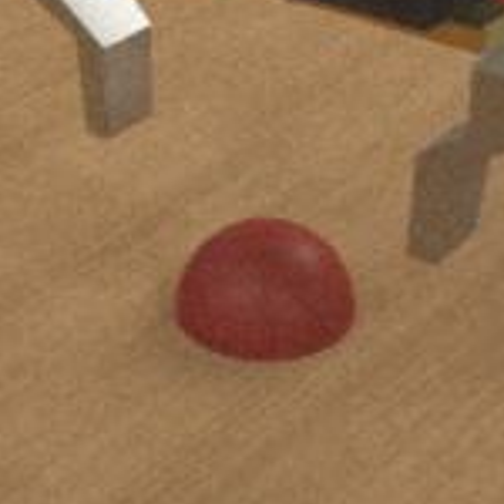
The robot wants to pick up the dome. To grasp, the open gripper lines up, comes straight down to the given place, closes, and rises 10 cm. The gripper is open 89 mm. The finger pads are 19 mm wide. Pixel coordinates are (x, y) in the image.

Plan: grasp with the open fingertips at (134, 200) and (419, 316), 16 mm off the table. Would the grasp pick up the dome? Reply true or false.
false
